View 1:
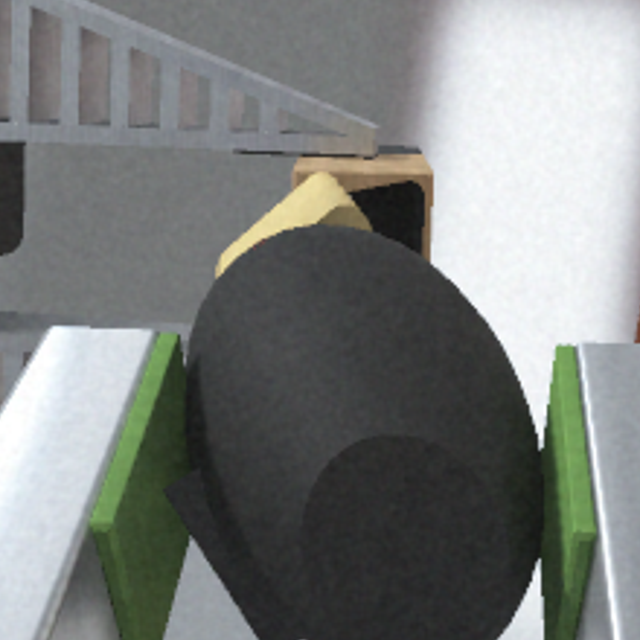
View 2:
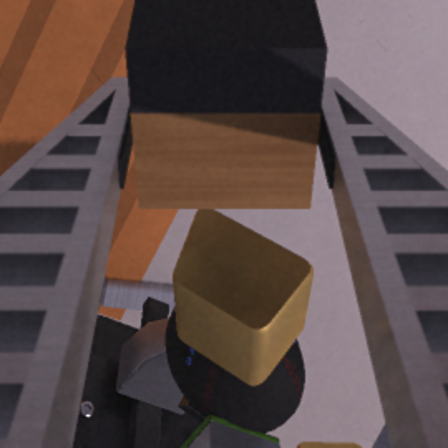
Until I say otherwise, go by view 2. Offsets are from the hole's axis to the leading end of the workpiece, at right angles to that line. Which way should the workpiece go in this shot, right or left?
It should go left.

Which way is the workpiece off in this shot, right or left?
It's off to the right.

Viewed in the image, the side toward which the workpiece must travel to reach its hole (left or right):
Left

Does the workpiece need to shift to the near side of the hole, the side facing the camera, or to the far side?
far

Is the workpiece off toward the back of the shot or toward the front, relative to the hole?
Toward the front

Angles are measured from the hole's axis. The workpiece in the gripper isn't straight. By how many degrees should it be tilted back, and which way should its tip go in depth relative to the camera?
7°, tip away from the camera

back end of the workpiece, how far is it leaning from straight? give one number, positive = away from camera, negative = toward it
+7°

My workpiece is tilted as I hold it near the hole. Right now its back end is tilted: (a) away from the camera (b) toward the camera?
a
